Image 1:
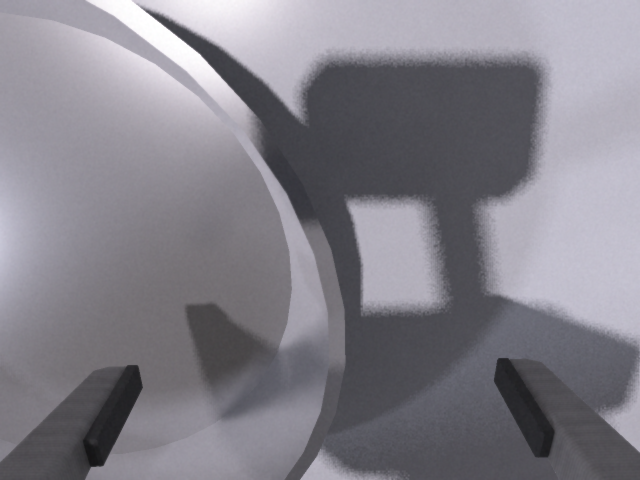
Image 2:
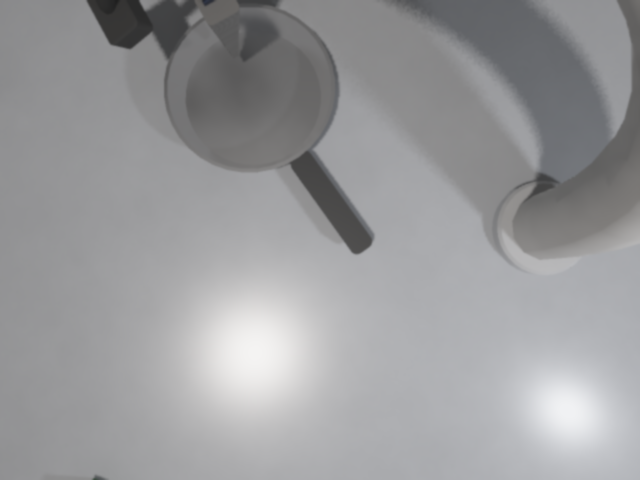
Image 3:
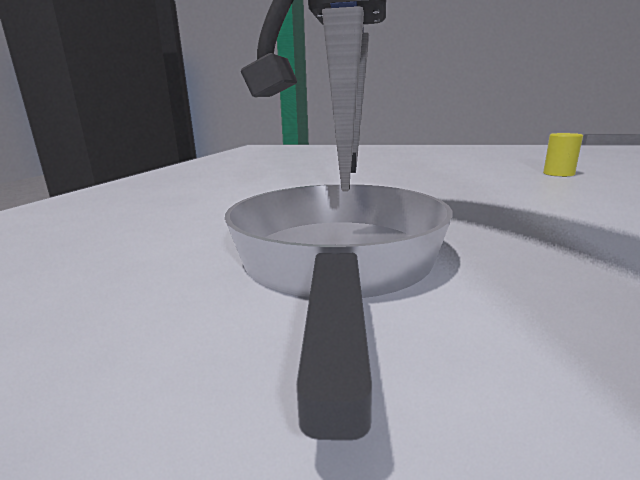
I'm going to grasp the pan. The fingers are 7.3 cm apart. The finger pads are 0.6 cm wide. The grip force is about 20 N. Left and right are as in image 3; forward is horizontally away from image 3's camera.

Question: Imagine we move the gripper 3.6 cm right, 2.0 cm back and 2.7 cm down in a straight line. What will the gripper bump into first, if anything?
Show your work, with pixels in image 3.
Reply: Path of the gripper's tip: (349, 180) to (393, 214)
Height above the table: 4.2 cm to 1.4 cm
Nothing is in the way.
Answer: Nothing
